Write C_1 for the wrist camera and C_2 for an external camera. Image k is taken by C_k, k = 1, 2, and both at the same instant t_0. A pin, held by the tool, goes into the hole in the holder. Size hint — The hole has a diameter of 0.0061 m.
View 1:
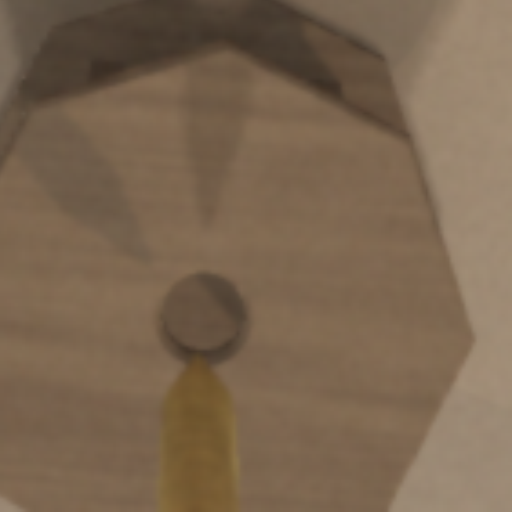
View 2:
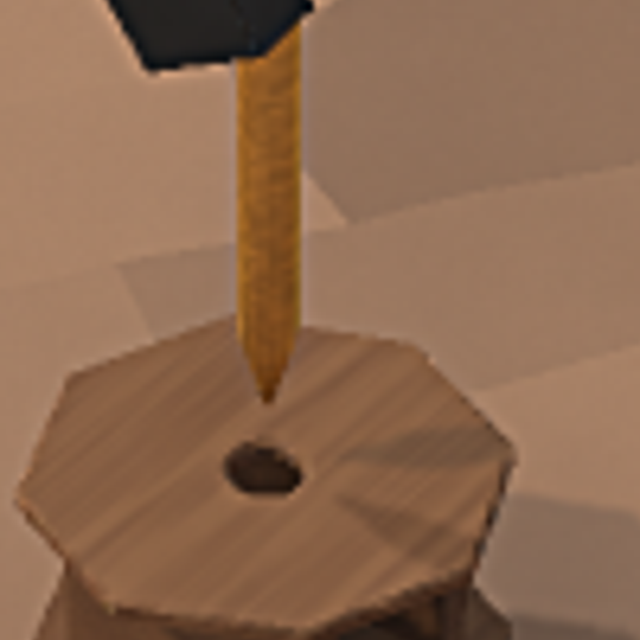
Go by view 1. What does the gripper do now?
It's lined up and straight, so guide it straight in.
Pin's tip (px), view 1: [197, 359]
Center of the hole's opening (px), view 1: [203, 317]
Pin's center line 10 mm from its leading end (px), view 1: [198, 431]
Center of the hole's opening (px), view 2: [267, 468]
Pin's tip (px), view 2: [267, 403]
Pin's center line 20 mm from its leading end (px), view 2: [268, 202]
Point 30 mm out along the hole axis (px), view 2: [267, 167]
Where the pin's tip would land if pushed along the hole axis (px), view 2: [267, 464]
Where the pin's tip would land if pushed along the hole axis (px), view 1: [197, 320]
